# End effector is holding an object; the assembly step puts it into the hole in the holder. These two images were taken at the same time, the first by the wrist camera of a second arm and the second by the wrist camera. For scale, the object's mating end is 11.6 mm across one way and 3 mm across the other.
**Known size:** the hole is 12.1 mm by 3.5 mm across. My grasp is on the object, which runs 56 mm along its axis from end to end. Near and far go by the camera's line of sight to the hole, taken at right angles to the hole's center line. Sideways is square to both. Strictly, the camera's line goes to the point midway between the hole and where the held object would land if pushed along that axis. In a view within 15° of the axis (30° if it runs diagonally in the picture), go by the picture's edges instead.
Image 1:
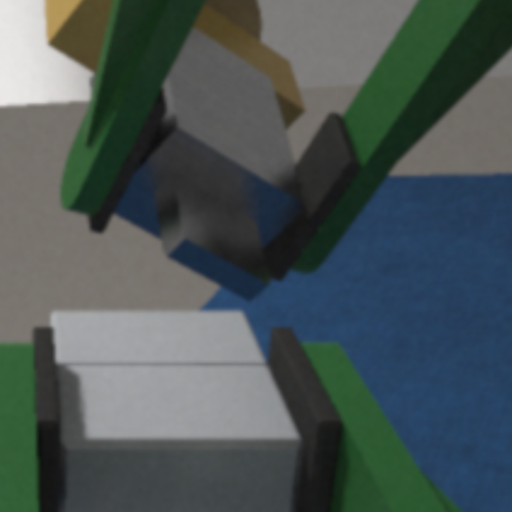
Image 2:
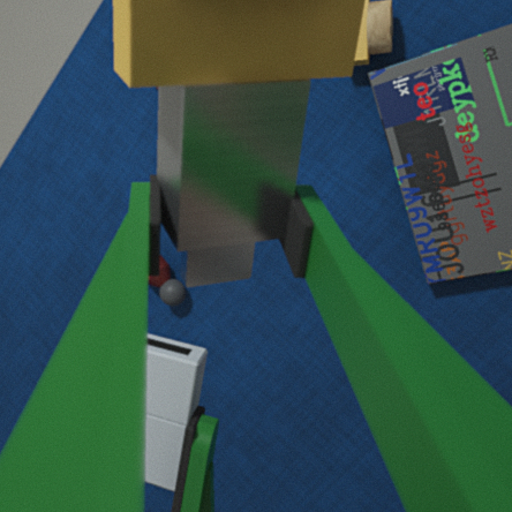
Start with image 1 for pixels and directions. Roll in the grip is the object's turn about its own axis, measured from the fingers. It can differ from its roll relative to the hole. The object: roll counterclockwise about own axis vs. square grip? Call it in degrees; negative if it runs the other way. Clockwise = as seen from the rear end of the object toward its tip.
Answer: 15
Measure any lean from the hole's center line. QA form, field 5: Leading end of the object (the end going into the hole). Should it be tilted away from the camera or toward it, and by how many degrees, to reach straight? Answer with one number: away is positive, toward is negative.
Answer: -20°
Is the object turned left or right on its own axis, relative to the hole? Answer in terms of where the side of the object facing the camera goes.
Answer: right
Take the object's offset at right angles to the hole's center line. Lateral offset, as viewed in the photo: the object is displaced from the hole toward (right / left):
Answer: Right
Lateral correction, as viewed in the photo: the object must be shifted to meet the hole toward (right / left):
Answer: Left
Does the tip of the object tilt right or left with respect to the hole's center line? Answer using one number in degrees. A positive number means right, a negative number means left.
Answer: -6
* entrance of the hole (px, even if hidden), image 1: (145, 352)
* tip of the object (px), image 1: (218, 271)
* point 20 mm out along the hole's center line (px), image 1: (126, 273)
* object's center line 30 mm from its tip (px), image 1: (184, 100)
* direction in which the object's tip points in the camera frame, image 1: [0.02, 0.74, -0.67]
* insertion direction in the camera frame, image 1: [0.00, 0.45, -0.89]
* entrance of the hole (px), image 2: (158, 344)
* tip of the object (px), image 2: (215, 278)
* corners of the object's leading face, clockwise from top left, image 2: (182, 278), (242, 269), (249, 278), (187, 287)
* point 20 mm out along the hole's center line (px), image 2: (175, 236)
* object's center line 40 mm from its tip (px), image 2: (235, 32)
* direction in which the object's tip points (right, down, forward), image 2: [-0.02, 0.89, 0.45]
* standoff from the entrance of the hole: 15 mm
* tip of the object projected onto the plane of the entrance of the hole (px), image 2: (201, 360)
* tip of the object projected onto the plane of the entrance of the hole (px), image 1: (244, 329)
